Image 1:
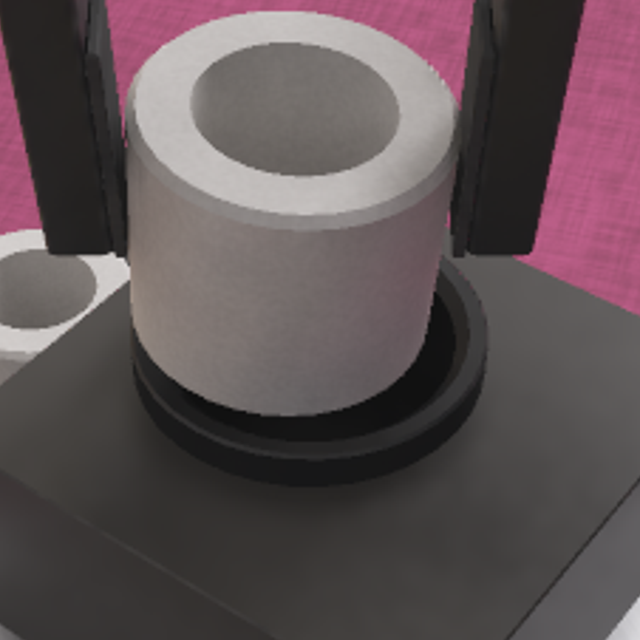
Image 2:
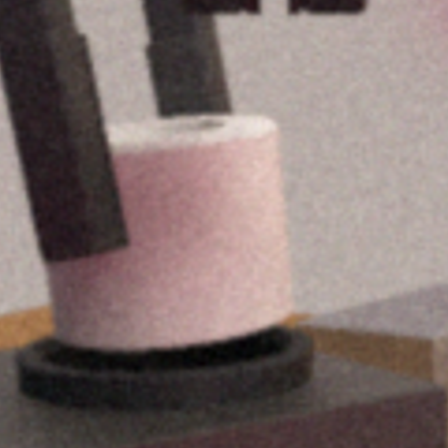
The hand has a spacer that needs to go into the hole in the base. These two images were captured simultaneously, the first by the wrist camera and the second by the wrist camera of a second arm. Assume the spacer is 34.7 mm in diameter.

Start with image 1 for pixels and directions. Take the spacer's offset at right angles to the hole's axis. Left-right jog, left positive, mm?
-3 mm
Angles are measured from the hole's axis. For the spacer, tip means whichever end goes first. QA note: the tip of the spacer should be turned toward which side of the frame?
Right
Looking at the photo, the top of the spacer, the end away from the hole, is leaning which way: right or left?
right
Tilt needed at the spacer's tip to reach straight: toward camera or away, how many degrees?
Toward, 2°
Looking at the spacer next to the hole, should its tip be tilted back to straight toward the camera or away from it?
Its tip should be tilted back toward the camera.
